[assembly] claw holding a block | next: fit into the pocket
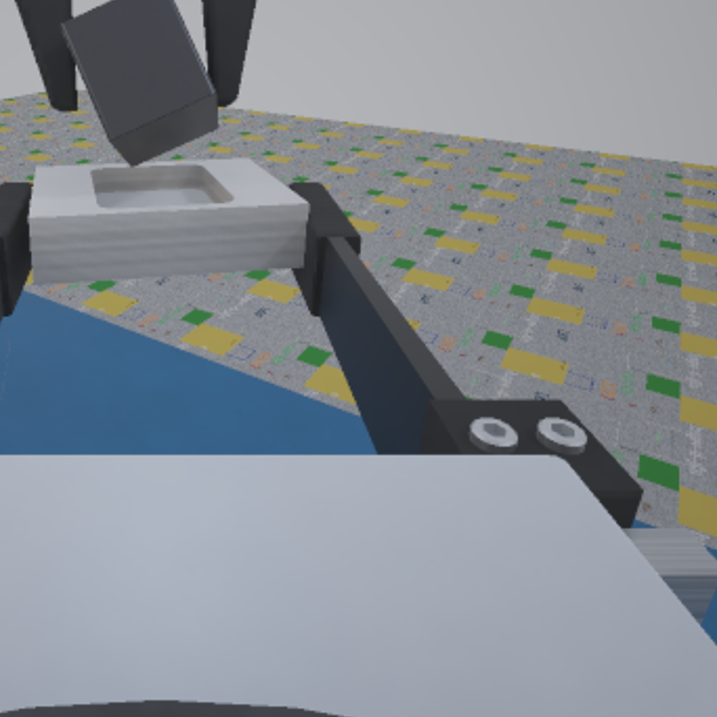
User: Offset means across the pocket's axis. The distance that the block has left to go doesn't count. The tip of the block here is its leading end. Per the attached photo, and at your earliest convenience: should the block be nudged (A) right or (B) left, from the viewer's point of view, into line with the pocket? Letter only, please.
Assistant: B
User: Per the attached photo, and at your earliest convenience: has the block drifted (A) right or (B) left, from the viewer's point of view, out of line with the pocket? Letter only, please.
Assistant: A
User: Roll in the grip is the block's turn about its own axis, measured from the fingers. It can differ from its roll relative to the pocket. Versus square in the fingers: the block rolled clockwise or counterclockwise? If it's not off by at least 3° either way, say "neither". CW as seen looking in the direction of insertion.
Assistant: clockwise
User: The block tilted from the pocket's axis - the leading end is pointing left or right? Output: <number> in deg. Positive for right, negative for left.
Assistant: +23
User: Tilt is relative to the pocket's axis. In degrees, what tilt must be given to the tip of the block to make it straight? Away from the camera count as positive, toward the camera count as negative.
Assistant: +24°
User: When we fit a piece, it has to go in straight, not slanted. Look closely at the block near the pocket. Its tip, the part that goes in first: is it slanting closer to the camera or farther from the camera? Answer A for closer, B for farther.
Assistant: A
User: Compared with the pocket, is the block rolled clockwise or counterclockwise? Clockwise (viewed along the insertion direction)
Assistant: clockwise
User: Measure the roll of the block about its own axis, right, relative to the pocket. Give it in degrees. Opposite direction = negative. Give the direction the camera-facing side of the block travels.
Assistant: -9
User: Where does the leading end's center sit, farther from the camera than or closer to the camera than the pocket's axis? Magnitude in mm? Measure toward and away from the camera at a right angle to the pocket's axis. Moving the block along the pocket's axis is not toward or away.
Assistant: Can't tell exactly from this view: probably between 9.0 mm closer and 1.0 mm farther. A closer look or another angle would help.
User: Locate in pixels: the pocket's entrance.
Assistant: (156, 183)
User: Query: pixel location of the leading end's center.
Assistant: (169, 134)
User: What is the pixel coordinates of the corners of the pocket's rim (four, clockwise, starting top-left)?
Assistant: (89, 168), (201, 163), (238, 202), (98, 209)
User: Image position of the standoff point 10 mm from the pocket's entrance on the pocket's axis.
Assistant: (156, 145)
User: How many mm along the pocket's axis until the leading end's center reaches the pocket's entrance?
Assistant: 13.1 mm
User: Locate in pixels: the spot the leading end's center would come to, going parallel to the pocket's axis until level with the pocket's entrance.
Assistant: (169, 184)
